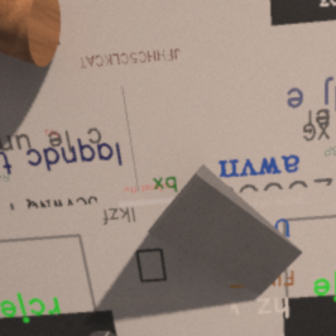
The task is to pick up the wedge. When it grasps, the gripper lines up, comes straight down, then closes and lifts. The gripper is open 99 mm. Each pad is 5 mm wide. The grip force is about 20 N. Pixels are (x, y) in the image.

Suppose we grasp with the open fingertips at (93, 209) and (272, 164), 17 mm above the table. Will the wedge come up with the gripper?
No.
